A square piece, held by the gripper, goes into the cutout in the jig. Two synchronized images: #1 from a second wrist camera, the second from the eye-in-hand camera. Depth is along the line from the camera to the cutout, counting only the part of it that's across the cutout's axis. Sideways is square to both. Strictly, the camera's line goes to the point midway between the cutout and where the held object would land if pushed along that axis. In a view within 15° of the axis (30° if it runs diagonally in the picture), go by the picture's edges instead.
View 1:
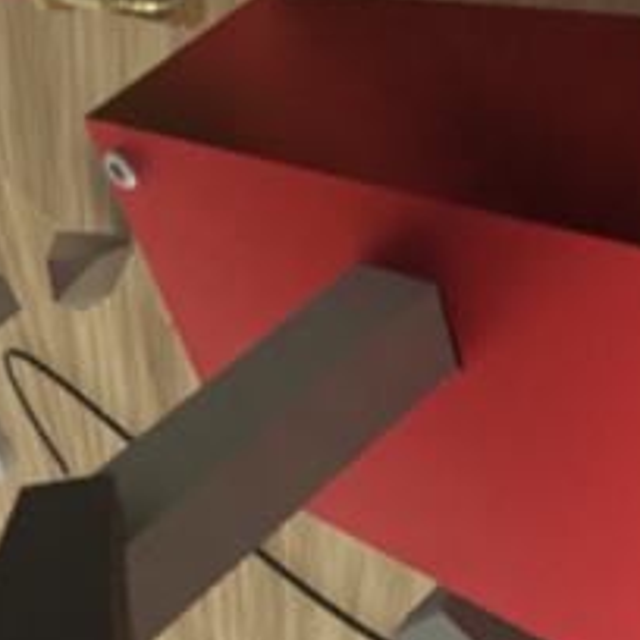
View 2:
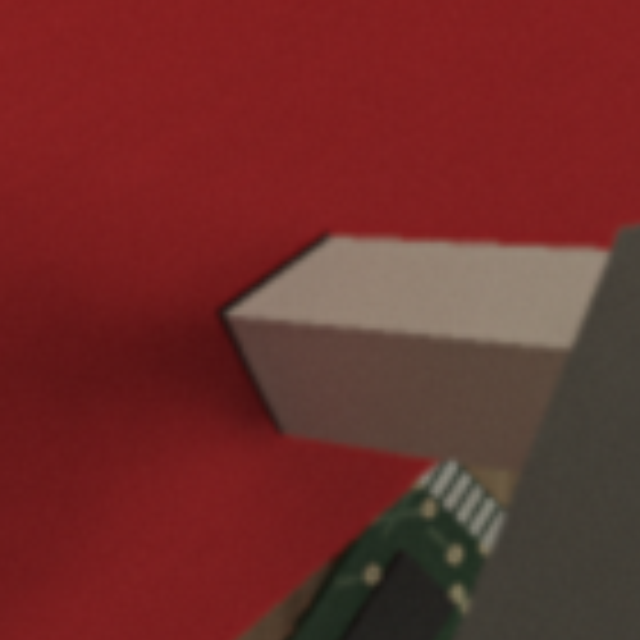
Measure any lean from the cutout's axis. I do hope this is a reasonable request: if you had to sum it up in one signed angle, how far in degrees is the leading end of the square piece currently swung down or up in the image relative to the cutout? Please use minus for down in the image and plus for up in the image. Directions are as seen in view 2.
+2°
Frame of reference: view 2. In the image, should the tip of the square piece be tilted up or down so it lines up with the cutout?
down
